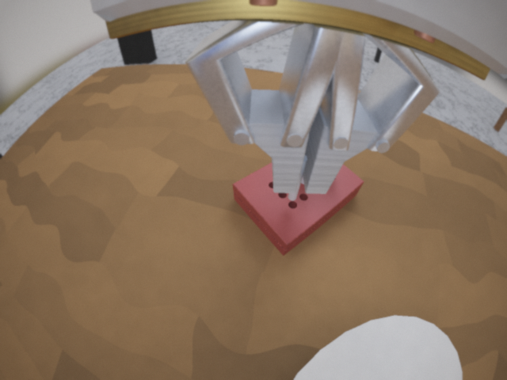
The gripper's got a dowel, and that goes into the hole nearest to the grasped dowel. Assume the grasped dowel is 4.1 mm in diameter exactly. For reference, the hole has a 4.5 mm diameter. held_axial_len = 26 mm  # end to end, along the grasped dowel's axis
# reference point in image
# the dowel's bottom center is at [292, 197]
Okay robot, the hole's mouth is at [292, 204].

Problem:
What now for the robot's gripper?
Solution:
Move the dowel 0.12 cm right. Then push it straight in.
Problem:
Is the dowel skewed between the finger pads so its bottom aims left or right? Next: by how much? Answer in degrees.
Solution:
Hard to tell from this view: probably between 33° left and 18° right. I'd look again from closer, or from another side.
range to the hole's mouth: 11.3 cm
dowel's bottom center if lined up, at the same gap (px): [294, 197]
